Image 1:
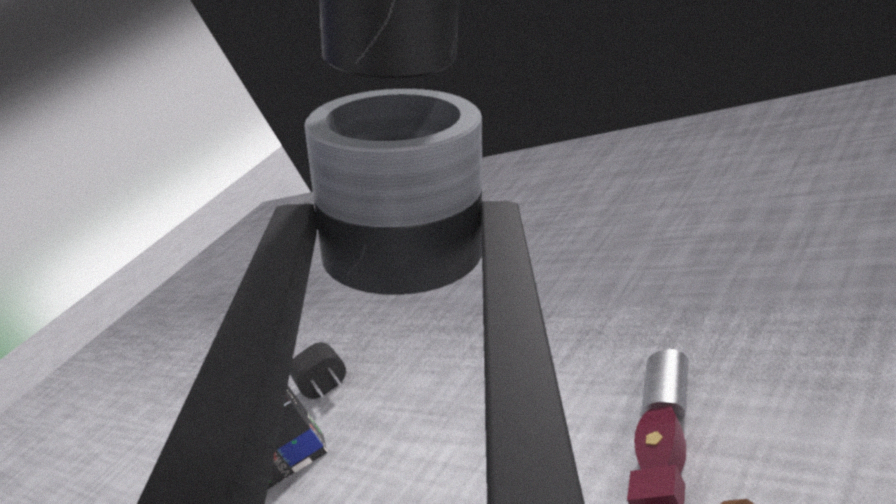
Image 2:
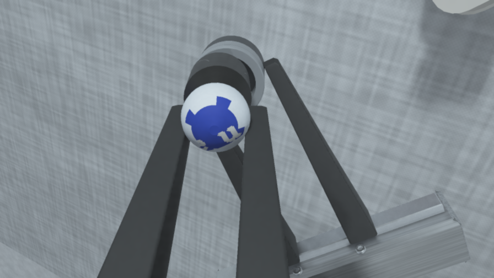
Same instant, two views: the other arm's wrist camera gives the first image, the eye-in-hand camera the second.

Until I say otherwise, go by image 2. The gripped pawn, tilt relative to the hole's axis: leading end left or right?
Left
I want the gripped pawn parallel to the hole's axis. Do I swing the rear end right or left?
Left
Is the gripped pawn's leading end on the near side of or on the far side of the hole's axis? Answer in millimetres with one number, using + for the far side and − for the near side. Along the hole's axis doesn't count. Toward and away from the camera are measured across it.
-2
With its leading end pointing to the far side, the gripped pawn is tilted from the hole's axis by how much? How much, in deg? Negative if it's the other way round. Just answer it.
1
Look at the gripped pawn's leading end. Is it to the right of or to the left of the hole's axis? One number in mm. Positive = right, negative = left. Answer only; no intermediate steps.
-3
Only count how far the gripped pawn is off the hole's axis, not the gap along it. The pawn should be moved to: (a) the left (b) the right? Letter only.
b
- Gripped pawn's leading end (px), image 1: (389, 57)
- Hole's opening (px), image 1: (393, 115)
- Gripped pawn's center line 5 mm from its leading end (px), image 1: (389, 23)
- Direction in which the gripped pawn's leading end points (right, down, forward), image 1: [-0.03, 0.86, 0.52]
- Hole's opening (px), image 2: (227, 84)
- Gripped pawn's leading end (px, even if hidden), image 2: (219, 81)
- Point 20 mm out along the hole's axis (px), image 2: (222, 102)
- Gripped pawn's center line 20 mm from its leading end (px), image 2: (217, 99)
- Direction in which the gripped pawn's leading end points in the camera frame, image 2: [-0.03, -0.38, 0.92]
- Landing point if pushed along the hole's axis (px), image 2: (221, 75)
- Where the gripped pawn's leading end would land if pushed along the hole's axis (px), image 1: (393, 107)
